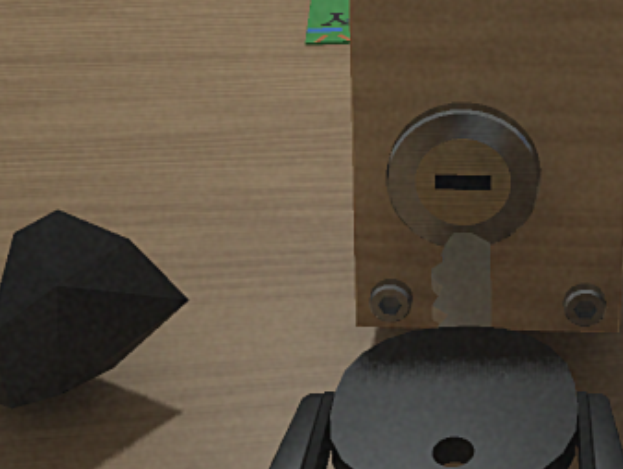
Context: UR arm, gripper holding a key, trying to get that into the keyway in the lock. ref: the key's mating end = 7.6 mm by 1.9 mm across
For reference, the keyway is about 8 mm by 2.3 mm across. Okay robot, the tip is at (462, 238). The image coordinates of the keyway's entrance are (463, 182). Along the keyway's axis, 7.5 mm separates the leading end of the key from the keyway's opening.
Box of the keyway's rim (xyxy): [434, 174, 491, 190]
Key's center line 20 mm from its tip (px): (458, 327)
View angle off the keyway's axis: 29°
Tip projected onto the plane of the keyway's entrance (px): (465, 209)
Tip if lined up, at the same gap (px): (459, 210)

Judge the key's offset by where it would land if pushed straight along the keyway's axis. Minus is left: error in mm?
0.8 mm

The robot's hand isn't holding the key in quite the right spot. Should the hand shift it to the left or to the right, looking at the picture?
It should shift it to the left.

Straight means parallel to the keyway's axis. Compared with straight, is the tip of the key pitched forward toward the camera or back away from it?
The tip is pitched back away from the camera.

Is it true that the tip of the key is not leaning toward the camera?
Yes

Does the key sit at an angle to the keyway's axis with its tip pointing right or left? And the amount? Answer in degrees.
Left, 2°

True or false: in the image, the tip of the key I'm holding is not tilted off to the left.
False

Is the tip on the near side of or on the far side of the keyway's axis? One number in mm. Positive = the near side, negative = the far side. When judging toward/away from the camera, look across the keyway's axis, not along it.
-4.2

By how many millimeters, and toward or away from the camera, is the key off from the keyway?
4.2 mm away from the camera.
